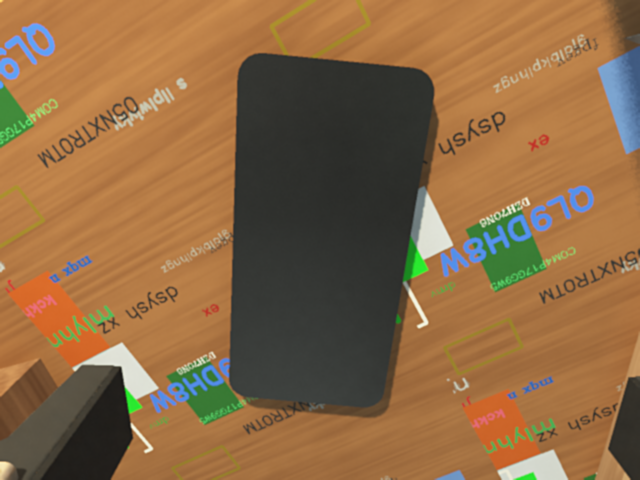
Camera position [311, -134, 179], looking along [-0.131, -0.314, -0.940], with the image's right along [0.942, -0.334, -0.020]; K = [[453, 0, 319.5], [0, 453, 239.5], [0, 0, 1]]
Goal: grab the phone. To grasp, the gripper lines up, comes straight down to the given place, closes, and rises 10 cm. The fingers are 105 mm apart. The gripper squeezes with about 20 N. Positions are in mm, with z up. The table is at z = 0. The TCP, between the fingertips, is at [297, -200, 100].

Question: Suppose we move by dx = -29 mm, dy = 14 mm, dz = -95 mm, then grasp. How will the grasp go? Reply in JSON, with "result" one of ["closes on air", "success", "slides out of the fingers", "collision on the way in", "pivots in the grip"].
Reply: {"result": "collision on the way in"}

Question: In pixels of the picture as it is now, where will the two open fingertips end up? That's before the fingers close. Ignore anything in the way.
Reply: [145, 238] and [400, 242]
